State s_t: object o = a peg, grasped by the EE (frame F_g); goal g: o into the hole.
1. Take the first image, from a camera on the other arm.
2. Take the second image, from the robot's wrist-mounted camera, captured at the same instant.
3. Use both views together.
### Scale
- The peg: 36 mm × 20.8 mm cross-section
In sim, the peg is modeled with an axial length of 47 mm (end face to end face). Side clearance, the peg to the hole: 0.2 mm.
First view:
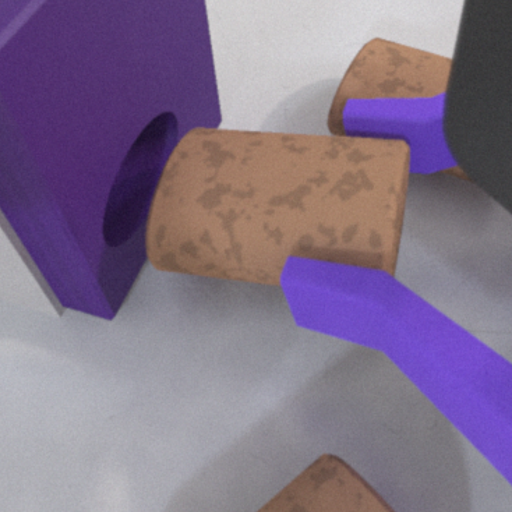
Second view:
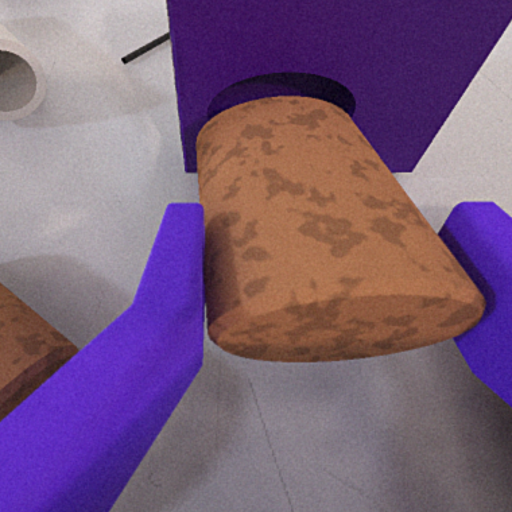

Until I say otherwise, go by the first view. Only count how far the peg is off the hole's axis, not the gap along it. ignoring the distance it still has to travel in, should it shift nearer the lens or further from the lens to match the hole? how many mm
further from the lens, 1 mm
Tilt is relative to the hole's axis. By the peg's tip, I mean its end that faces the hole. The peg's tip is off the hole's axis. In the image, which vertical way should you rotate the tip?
Up
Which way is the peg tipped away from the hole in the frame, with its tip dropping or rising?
dropping
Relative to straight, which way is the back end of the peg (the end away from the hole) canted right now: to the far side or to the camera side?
Camera side
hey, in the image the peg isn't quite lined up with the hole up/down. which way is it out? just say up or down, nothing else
down
